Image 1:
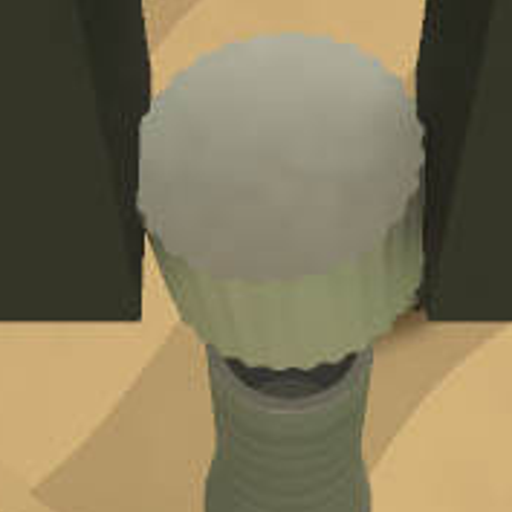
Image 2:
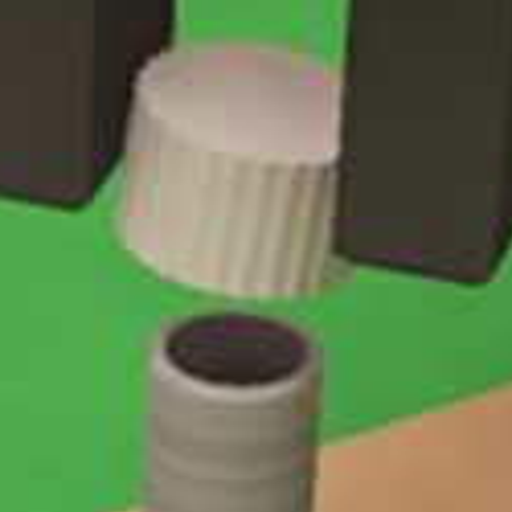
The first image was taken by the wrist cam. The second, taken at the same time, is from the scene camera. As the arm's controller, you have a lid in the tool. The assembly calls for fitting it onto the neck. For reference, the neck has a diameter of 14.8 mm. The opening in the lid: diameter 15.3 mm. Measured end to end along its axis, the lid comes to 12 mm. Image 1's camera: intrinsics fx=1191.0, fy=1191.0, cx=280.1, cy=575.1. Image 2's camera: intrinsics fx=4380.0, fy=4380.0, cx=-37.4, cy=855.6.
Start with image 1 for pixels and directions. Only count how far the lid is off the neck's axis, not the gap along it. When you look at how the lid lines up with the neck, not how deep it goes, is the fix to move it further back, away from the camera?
No
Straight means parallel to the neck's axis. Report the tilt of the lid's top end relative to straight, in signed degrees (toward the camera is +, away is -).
+2°
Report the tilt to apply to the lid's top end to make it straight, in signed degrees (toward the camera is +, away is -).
-2°
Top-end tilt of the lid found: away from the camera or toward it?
The top end is tilted 2° toward the camera.
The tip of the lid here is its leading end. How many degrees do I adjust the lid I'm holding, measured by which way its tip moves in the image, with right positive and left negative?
-7°
